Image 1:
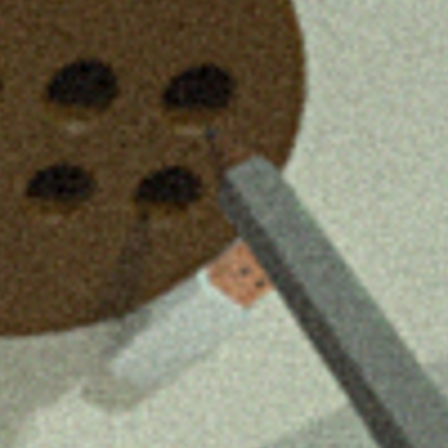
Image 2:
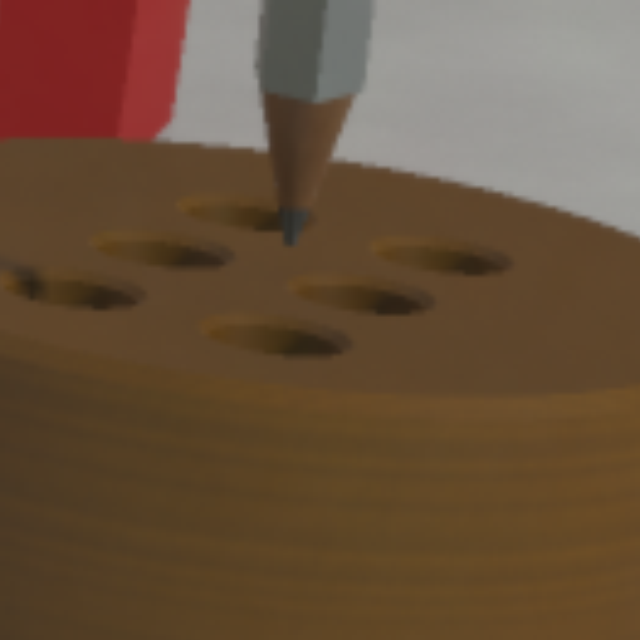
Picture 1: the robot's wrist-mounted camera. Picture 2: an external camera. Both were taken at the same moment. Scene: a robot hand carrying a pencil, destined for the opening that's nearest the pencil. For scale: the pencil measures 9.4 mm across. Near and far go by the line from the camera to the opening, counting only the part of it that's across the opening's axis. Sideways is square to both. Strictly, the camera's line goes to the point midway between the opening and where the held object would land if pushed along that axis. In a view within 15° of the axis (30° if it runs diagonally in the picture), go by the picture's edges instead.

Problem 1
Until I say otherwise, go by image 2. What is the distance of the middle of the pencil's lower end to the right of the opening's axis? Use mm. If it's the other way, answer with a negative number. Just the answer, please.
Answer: 0.0
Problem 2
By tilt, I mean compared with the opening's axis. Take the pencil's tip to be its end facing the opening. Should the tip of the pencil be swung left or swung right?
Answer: It should be swung left.
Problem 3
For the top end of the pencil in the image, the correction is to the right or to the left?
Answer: right
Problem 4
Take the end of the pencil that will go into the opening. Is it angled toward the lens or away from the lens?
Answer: Away from the lens
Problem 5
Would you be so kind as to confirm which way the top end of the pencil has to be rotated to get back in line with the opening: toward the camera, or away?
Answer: Away
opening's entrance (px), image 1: [198, 99]
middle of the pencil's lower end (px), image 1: [208, 128]
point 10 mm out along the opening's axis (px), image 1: [211, 138]
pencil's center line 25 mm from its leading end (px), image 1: [279, 231]
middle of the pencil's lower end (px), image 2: [290, 243]
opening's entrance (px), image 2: [275, 334]
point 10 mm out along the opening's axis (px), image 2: [295, 213]
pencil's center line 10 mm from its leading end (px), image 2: [303, 126]
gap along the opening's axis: 7.5 mm
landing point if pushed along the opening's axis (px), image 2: [275, 334]
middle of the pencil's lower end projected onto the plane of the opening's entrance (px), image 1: [198, 100]
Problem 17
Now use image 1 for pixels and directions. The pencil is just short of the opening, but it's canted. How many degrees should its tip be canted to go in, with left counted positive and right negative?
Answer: -10°
